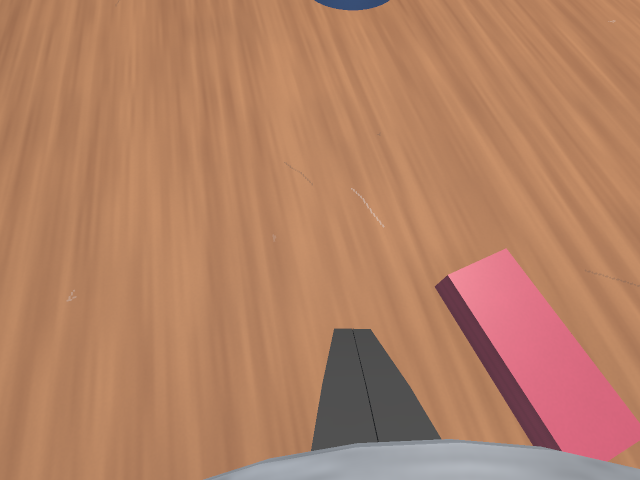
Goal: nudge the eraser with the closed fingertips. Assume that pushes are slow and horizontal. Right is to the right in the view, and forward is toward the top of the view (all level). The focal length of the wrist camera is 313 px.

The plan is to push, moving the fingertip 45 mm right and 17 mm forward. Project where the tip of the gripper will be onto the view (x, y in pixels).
[484, 290]

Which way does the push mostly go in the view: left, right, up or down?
right

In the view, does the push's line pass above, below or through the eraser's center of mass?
Above it

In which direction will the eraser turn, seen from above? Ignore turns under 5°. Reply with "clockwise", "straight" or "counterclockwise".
clockwise
